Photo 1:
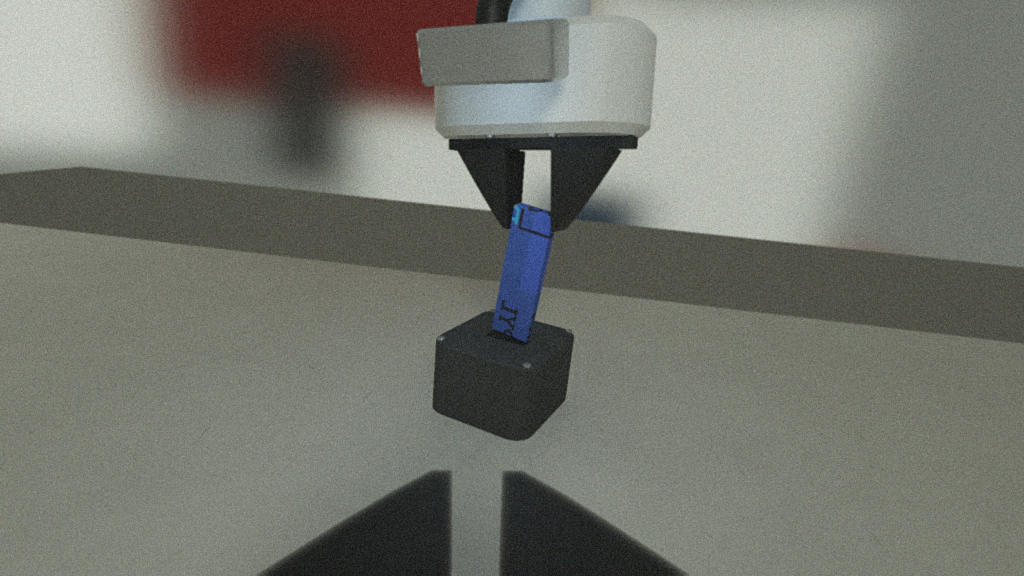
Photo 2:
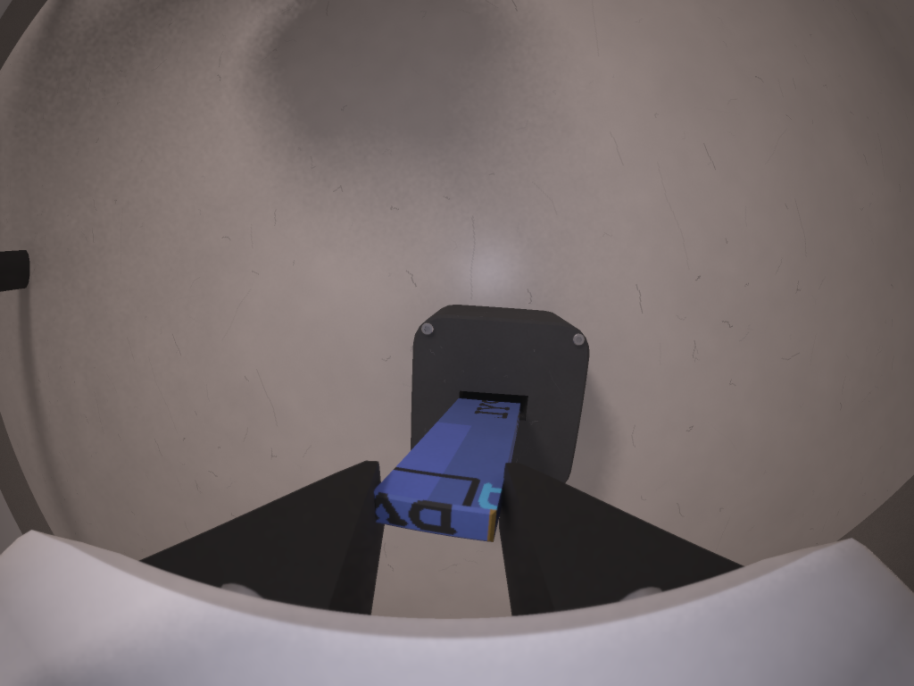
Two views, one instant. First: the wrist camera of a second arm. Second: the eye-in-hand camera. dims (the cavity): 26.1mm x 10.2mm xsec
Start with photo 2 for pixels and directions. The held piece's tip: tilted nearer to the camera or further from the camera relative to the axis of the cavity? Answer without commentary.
Further

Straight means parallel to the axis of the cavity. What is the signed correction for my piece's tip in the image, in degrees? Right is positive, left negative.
-7°

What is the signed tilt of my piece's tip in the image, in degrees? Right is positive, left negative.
7°

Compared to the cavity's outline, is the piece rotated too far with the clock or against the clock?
against

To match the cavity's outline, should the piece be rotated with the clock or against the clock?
with

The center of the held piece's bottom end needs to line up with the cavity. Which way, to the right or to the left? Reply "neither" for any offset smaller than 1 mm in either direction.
Right

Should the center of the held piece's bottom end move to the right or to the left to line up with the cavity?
Right
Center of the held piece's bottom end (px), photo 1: [511, 333]
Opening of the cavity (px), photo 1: [508, 337]
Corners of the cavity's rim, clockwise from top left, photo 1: [485, 335], [493, 330], [531, 341], [523, 346]
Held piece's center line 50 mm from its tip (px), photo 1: [526, 257]
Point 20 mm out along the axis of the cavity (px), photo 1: [511, 306]
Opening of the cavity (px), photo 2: [492, 406]
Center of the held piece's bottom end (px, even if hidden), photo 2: [488, 409]
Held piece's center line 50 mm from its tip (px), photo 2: [462, 461]
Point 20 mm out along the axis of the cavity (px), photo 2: [493, 426]
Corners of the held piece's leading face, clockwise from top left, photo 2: [460, 399], [518, 404], [517, 419], [460, 414]
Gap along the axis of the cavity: 3 mm
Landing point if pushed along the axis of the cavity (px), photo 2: [488, 406]
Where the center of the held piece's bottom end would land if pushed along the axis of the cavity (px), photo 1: [510, 338]

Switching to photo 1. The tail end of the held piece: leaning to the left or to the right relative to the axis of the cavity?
Right

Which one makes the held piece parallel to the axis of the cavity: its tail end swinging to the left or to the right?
Left
